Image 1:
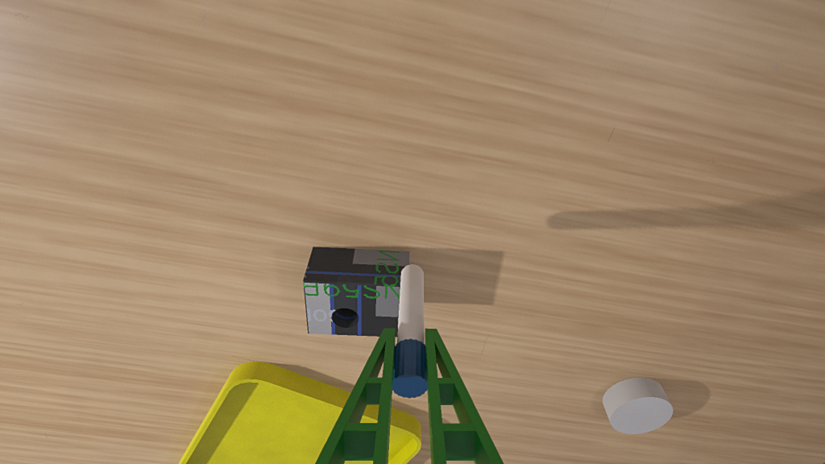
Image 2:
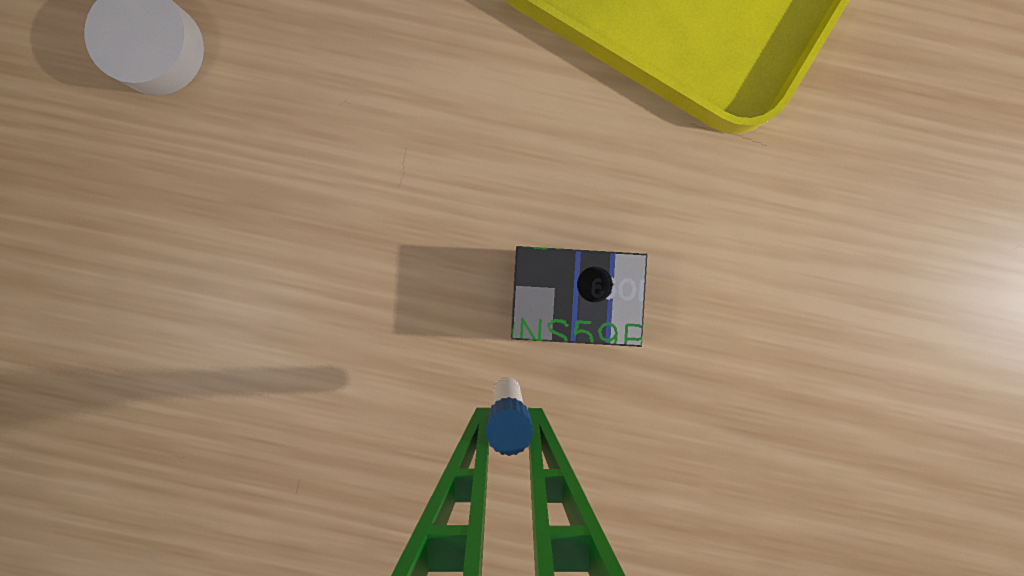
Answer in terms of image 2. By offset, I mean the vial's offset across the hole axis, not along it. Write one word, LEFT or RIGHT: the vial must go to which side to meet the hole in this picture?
RIGHT
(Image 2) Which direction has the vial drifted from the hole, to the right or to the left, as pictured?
It has drifted to the left.
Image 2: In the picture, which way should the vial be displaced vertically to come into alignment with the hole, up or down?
Up
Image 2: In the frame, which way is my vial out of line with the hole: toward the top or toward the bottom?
bottom
